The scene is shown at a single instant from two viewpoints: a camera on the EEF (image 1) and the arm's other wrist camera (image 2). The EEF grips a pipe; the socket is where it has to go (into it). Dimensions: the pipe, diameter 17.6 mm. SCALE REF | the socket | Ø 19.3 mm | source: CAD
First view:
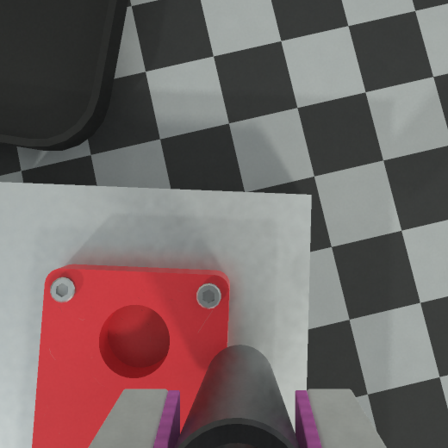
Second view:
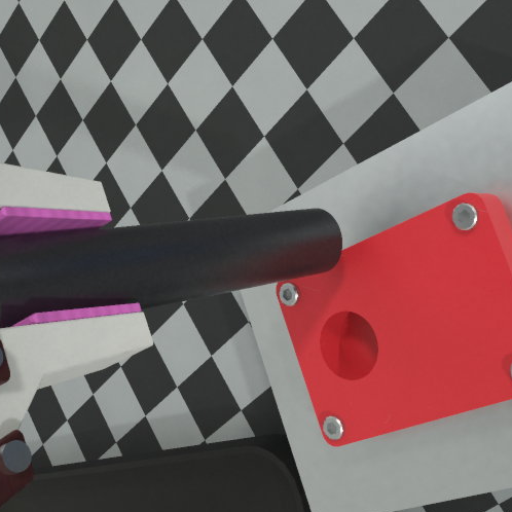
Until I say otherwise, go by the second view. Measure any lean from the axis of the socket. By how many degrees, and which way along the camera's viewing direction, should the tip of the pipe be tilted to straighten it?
7° away from the camera
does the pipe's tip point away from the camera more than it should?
no
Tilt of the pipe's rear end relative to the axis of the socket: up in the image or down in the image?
down
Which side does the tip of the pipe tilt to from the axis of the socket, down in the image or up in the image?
up
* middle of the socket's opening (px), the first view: (134,341)
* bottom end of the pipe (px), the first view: (239,380)
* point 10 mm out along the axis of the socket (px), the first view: (127,350)
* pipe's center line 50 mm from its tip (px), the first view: (238,425)
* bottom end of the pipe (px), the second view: (317,240)
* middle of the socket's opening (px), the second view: (348,345)
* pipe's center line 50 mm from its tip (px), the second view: (161,264)
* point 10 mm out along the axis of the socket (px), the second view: (327,352)
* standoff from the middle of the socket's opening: 8 mm
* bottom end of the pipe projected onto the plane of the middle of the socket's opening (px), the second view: (333,239)
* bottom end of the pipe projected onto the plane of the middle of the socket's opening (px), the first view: (239,372)
